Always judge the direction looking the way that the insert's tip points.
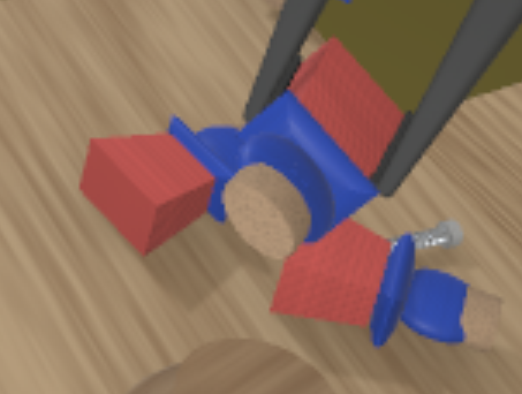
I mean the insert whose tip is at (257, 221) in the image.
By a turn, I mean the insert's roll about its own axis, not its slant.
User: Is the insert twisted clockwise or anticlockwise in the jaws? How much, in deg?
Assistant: 25 degrees anticlockwise
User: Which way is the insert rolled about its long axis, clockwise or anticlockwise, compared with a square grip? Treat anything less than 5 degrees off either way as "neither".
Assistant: anticlockwise
